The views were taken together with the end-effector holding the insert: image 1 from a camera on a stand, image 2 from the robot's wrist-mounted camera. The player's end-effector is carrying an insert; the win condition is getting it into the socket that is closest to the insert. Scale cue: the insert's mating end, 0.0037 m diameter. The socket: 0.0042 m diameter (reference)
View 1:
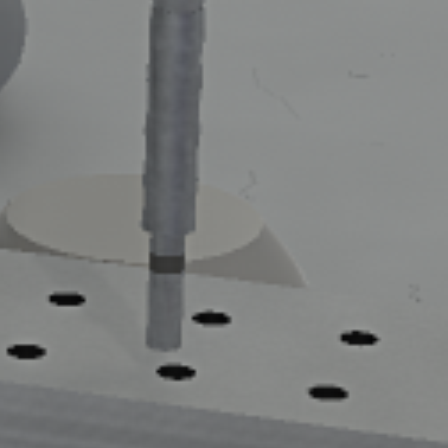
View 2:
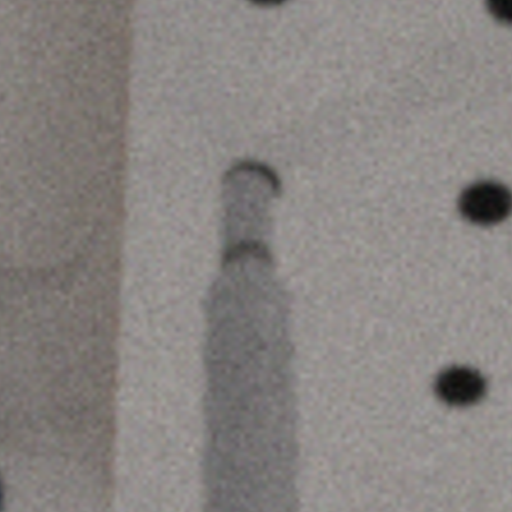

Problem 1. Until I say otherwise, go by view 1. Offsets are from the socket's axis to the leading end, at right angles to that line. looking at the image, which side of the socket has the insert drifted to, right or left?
left
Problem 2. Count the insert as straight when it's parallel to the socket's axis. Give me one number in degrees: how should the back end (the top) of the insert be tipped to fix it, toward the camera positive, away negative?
+3°
